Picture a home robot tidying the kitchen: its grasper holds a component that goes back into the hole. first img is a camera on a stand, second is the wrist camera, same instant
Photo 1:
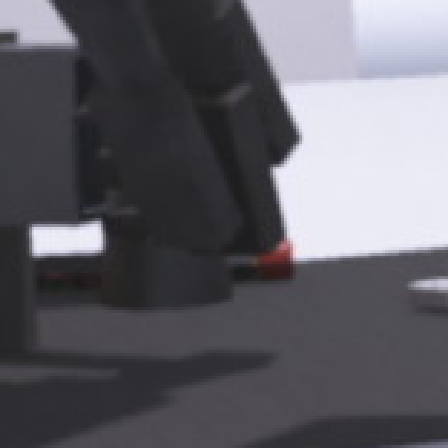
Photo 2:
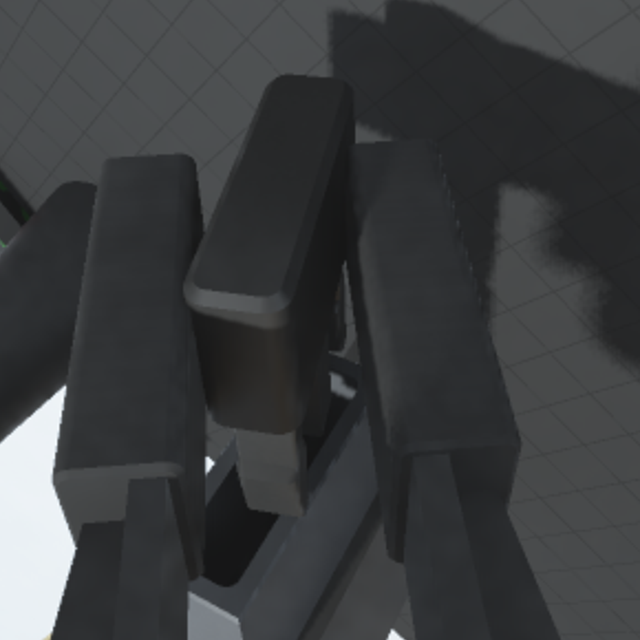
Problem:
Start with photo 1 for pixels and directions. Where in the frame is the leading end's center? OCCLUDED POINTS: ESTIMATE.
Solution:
[96, 169]
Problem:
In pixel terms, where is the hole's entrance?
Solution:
[90, 134]
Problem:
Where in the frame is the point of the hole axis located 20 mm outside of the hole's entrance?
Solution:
[168, 134]
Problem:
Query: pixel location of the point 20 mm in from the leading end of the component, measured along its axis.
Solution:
[174, 170]
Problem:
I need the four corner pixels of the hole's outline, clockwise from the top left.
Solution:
[72, 58], [98, 55], [107, 208], [83, 214]
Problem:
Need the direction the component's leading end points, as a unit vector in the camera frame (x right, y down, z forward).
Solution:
[-0.81, -0.03, 0.59]
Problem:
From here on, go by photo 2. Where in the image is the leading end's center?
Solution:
[300, 415]
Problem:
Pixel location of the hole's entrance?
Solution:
[273, 463]
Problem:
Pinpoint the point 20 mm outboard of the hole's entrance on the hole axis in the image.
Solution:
[260, 362]
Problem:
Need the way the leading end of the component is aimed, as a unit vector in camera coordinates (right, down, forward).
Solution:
[0.04, 0.74, 0.67]
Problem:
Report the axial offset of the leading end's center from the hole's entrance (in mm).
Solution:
0.7 mm
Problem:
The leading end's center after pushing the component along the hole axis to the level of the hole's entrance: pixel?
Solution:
[300, 418]
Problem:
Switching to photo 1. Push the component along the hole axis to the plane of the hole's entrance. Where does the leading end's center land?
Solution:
[93, 169]
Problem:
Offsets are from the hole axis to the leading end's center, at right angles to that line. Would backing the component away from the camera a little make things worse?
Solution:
Yes
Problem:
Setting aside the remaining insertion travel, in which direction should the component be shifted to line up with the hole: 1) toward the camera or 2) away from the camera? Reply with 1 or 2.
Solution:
1
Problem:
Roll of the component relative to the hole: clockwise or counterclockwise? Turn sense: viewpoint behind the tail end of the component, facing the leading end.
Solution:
Counterclockwise
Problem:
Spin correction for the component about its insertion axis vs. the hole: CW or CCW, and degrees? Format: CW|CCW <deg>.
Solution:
CW 17
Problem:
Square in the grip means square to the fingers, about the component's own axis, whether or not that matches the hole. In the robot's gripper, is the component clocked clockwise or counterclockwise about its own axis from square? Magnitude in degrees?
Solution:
Clockwise, 16°
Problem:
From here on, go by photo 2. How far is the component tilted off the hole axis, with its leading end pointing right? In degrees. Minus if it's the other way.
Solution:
0
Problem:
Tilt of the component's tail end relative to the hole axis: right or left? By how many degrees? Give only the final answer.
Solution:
0°
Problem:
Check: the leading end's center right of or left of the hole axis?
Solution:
Right
